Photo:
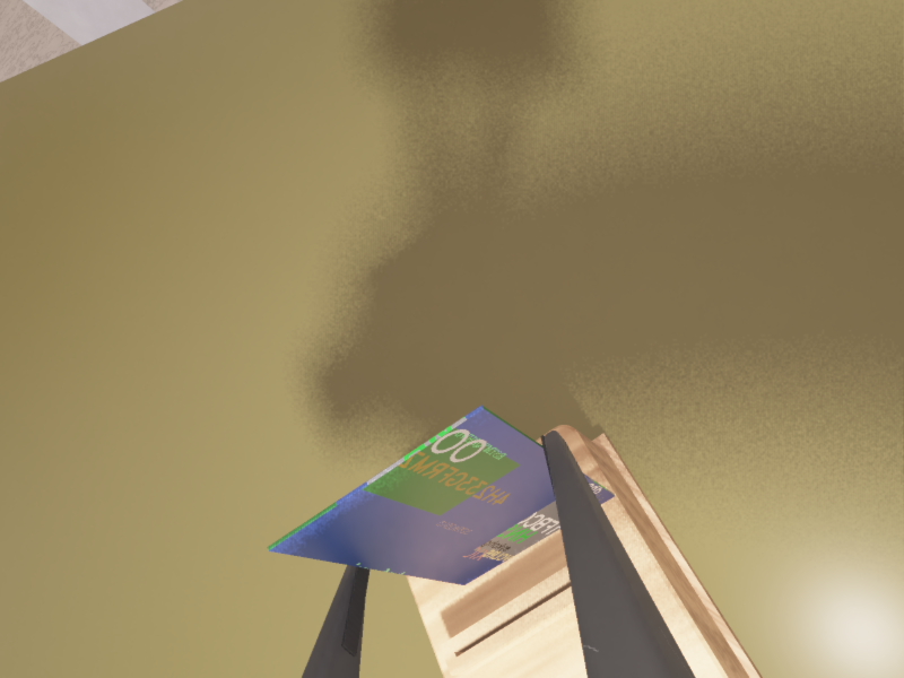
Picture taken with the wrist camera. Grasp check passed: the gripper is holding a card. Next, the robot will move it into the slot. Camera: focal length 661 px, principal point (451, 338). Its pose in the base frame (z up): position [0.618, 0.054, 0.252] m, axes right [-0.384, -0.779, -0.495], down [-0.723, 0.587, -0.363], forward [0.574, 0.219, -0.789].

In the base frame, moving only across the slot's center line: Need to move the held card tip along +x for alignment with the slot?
no

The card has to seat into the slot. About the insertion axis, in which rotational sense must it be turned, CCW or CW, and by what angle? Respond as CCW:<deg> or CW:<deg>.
CCW:2

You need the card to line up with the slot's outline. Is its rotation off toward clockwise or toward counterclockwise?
It's off toward clockwise.

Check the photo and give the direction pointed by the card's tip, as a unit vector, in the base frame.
[0.00, 0.02, -1.00]

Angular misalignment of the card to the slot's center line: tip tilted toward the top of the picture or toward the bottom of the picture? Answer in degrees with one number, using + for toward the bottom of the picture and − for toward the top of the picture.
1

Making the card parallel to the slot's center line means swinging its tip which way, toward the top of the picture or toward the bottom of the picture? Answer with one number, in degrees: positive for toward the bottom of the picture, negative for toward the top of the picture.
-1

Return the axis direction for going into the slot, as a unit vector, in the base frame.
[0.00, 0.00, -1.00]

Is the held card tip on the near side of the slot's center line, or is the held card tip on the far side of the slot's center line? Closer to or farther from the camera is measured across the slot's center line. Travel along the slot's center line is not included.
near side

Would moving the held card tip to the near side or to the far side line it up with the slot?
far side
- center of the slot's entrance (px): (525, 611)
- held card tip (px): (537, 541)
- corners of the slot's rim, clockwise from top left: (455, 651), (597, 563), (600, 568), (458, 656)
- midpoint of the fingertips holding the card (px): (451, 502)
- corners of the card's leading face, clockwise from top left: (467, 580), (610, 496), (611, 498), (468, 583)
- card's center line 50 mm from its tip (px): (457, 512)
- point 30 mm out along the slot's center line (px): (480, 606)
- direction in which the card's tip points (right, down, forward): [0.48, 0.38, 0.79]
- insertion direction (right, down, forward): [0.50, 0.36, 0.79]
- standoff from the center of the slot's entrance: 9 mm
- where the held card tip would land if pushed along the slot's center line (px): (549, 544)
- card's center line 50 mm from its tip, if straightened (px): (454, 515)
